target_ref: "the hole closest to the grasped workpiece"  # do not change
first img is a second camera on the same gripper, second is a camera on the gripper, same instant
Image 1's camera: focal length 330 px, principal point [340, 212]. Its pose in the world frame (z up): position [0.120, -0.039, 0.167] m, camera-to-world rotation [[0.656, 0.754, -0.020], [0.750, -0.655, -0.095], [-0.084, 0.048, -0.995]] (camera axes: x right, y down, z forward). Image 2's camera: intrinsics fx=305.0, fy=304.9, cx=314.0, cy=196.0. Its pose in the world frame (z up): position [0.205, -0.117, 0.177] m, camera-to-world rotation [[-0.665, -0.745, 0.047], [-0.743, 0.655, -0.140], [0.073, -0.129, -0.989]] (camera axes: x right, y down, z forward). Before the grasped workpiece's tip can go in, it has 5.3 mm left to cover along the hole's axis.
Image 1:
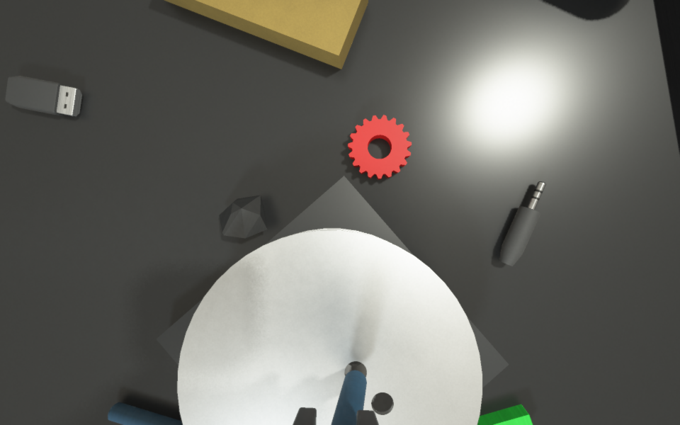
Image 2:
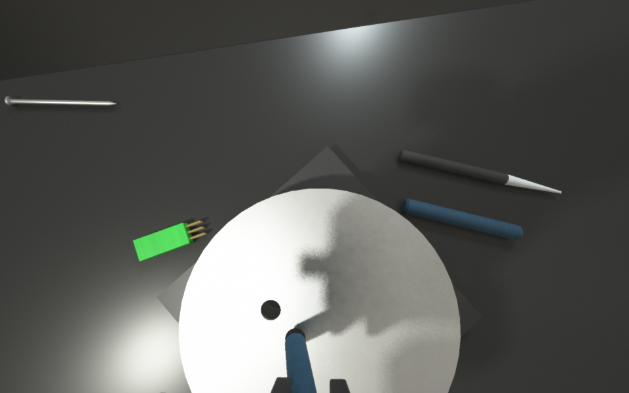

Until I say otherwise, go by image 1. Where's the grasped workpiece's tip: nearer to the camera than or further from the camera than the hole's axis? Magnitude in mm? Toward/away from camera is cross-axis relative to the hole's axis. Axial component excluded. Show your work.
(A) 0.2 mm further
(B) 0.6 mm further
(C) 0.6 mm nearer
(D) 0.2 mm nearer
Image 1: leading end at [355, 380], hole at [355, 372]
Image 2: leading end at [295, 342], hole at [295, 338]
Let g be the gap along the axis, d the offset away from image 1's camera, and s the offset to the right in image 1
s ≈ -0.3 mm
In image 1 it looks 2.8 mm out along the axis: 0.42 g + 0.91 d = 2.8
In image 2 it looks 1.3 mm out along the axis: 0.37 g - 0.9 d + 0.24 s = 1.3
Solving: g = 5.3 mm, d = 0.6 mm
Final answer: B
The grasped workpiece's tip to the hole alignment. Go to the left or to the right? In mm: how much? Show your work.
Leading end at [355, 380], hole at [355, 372]
Gap along the axis ≈ 5.3 mm
Pushed straight in, it lands at [355, 374]
Its miss has a component of 0.7 px to the left
Scale that way ≈ 2.47 px/mm
Offset = 0.7 / 2.47 = 0.3 mm
Final answer: right, 0.3 mm
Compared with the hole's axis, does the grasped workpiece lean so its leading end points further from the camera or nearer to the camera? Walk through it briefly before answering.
Leading end at [355, 380]
20 mm back along its center line: [350, 407]
If it were straight, that would be at [358, 410]
The difference has a component of 3.7 px nearer to the camera
At about 3.09 px/mm, that's 3.7 / 3.09 = 1.2 mm
Its tail end leans asin(1.2 / 20) = 3° that way, so its leading end points further from the camera
Final answer: further
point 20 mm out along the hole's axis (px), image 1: [358, 399]
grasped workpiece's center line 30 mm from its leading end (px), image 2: [301, 384]
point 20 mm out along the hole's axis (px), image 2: [291, 360]
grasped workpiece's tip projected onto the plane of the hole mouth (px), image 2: [295, 337]
